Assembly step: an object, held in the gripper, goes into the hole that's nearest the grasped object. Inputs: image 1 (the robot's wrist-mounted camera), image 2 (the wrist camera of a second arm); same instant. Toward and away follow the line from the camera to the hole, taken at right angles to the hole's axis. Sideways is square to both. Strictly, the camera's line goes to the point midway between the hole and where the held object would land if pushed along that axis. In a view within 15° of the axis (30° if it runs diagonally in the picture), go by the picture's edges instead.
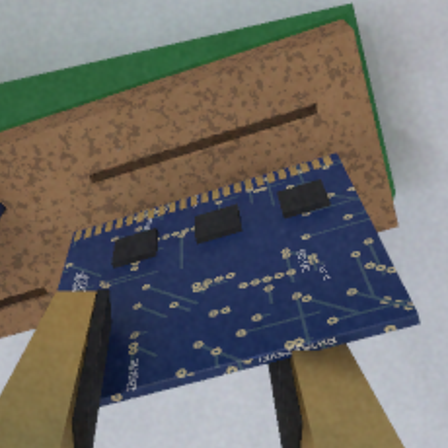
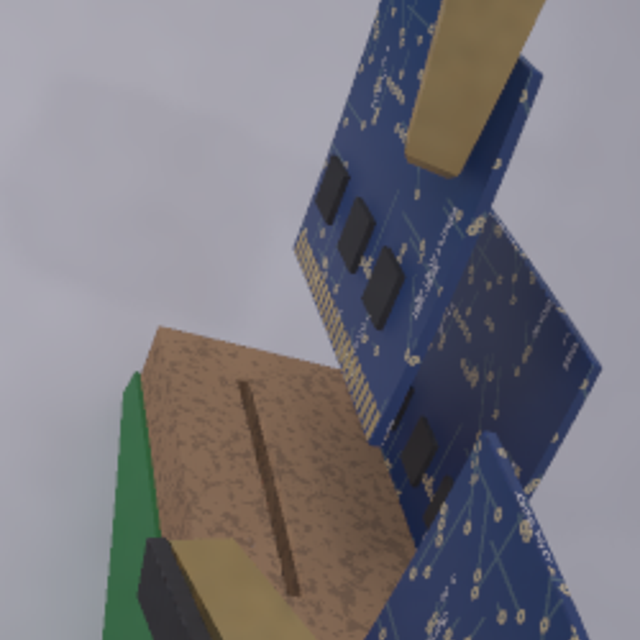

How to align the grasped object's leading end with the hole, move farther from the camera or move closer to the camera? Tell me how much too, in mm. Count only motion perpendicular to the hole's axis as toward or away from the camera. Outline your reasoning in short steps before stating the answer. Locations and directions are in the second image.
The second image: leading end at (331, 336), hole at (268, 474)
The first image: leading end at (202, 196), hole at (200, 145)
Let g be the gap along the axis, d the offset away from the second image's camera, and s the offset to the right in the second image
s ≈ 0.2 mm
In the second image it looks 20.0 mm out along the axis: 0.85 g + 0.53 d = 20.0
In the first image it looks -0.2 mm across the axis (right is positive): 0.99 d - 0.15 s = -0.2
Solving: g = 23.6 mm, d = -0.2 mm
So: 0.2 mm farther
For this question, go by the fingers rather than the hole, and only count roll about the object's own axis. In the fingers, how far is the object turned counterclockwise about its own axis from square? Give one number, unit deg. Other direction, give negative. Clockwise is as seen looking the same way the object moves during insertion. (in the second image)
18
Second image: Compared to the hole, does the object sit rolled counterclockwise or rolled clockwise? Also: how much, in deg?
0 deg
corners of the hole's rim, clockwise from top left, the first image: (88, 176), (315, 105), (317, 114), (92, 184)
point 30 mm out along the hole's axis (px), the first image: (204, 212)
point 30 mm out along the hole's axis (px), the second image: (348, 295)
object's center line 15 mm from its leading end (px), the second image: (373, 238)
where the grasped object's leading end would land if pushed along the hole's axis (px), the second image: (269, 475)
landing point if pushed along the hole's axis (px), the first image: (199, 146)
